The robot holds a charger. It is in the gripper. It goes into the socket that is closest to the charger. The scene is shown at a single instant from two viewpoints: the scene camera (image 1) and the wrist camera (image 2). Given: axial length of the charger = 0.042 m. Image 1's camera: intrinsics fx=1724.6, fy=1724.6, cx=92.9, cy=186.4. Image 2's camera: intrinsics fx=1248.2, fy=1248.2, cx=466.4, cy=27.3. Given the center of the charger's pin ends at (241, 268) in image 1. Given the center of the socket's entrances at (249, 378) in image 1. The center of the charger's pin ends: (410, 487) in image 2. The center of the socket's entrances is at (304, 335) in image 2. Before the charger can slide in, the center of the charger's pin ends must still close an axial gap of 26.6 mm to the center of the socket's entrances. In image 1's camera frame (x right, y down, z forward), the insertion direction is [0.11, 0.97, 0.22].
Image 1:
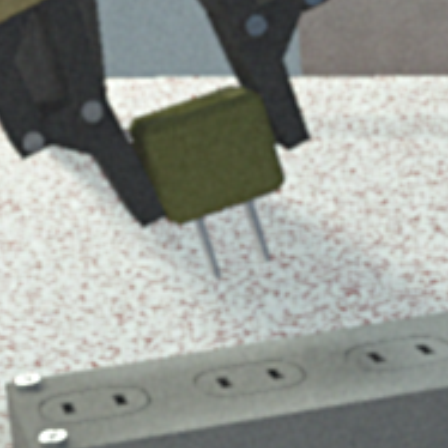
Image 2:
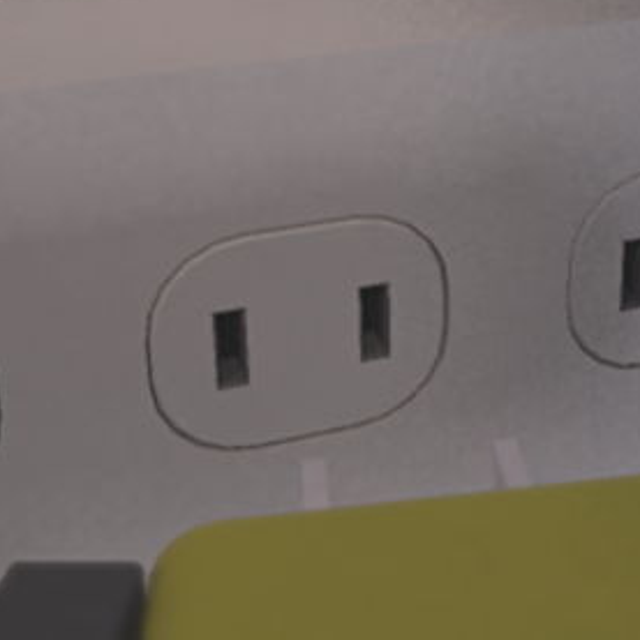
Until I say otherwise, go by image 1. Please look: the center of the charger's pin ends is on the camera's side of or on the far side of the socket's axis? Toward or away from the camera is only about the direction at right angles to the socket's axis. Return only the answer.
Far side
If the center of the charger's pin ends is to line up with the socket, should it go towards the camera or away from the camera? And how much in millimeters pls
Towards, 4 mm
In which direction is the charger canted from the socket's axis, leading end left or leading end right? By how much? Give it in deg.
Right, 11.7°
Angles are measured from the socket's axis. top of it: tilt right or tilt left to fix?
right
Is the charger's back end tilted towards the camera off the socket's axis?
No
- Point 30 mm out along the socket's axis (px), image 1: (238, 259)
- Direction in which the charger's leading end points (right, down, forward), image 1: [0.30, 0.94, 0.17]
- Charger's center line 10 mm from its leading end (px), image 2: (429, 585)
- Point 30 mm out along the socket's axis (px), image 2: (407, 571)
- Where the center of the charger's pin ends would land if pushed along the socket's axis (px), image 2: (317, 296)
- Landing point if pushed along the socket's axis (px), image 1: (250, 372)
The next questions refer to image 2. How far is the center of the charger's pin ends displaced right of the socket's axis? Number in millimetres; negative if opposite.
2
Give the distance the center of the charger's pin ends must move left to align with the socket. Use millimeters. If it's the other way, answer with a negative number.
2
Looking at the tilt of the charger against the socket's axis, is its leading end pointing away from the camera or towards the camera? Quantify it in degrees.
Away, 7.9°
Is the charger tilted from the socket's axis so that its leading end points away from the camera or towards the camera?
Away
